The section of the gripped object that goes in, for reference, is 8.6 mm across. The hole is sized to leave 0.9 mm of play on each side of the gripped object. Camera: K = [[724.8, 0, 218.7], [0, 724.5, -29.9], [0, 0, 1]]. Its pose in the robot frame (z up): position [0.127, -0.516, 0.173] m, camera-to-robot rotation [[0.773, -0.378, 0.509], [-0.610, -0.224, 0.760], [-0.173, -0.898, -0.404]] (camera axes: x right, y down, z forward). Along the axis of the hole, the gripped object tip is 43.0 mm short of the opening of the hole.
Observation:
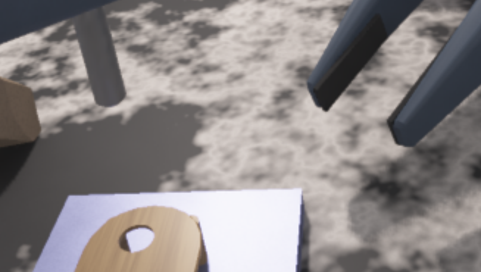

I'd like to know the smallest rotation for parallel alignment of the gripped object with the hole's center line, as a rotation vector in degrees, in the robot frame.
[-3, 0, 0]

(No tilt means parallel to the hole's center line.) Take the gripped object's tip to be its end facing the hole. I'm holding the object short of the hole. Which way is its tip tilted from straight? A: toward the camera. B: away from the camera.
B

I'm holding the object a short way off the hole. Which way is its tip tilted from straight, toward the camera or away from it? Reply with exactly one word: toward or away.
away

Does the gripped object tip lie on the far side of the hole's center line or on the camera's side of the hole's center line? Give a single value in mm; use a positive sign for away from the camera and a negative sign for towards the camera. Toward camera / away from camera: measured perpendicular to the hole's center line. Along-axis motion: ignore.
4.8

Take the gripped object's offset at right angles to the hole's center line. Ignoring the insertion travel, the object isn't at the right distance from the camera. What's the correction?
Bring it closer to the camera.

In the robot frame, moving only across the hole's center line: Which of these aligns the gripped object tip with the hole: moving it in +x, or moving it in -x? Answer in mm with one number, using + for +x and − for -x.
-5.4

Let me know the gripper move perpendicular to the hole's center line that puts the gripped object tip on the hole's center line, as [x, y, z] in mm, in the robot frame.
[-5.4, -3.1, 0.0]
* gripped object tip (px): (111, 101)
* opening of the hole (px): (136, 237)
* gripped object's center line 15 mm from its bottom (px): (99, 54)
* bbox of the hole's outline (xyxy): [118, 224, 153, 251]
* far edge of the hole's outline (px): (132, 226)
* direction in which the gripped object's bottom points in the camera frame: [0.15, 0.89, 0.44]
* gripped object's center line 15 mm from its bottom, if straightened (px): (98, 53)
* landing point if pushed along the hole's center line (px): (145, 222)
